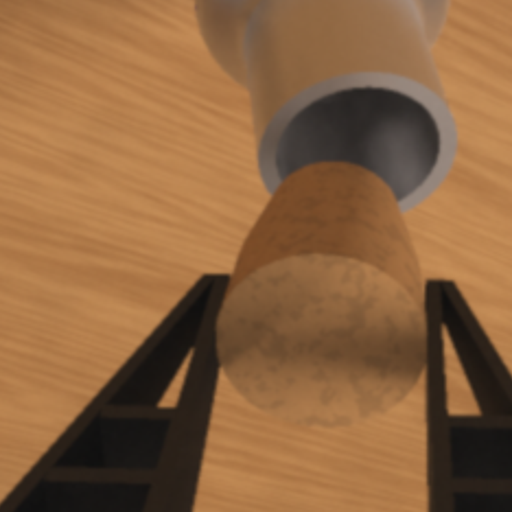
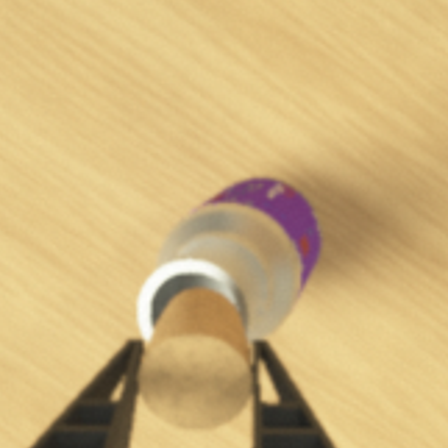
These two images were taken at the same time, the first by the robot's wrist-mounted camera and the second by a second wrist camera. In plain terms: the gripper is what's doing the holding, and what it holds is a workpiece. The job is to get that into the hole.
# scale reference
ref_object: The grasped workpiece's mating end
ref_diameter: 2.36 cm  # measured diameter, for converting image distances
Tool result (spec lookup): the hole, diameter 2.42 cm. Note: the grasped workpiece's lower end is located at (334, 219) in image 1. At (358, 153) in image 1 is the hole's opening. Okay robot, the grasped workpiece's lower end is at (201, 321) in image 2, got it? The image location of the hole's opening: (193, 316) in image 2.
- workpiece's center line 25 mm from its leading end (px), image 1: (322, 330)
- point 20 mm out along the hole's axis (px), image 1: (380, 251)
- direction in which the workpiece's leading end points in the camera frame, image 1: [0.03, -0.42, 0.91]
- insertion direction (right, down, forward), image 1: [-0.15, -0.59, 0.79]
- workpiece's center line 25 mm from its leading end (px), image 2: (195, 378)
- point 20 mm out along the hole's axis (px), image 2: (172, 340)
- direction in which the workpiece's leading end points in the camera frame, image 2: [0.01, -0.56, 0.83]
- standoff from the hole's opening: 10.9 mm
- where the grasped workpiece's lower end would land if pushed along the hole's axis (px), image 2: (212, 308)
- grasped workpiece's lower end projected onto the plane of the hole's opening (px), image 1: (324, 168)

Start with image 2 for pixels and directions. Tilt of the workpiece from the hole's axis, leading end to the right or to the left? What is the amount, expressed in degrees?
left, 10 degrees

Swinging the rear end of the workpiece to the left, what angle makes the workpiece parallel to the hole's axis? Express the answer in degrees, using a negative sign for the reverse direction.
10

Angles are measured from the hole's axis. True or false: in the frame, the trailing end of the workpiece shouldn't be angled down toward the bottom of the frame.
True

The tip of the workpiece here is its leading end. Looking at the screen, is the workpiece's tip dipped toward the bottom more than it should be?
No

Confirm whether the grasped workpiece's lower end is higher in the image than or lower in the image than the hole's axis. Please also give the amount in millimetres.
higher, 2.2 mm

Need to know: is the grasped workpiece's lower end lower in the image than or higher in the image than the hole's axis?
higher
